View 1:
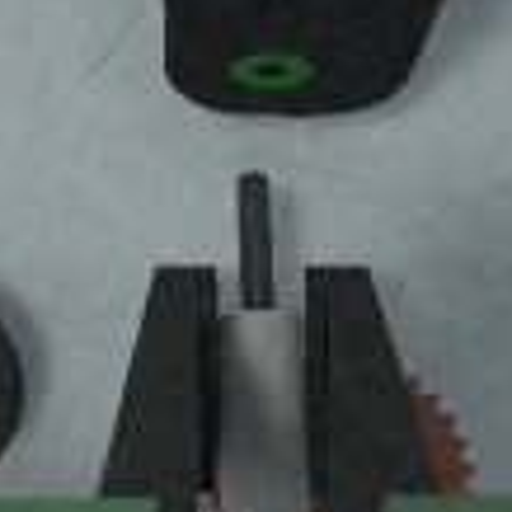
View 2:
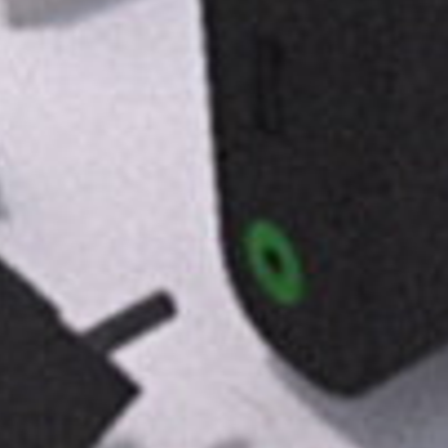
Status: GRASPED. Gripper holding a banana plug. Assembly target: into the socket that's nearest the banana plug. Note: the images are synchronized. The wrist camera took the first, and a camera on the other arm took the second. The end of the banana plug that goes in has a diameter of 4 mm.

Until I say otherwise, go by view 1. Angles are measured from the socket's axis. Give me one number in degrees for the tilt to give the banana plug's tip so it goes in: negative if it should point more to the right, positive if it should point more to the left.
-2°

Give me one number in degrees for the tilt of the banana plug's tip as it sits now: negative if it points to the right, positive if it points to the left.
+2°

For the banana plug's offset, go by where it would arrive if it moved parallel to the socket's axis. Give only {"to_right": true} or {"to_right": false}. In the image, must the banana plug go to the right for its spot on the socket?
{"to_right": true}

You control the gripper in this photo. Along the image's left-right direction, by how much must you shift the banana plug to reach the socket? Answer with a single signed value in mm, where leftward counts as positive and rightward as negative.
-3 mm
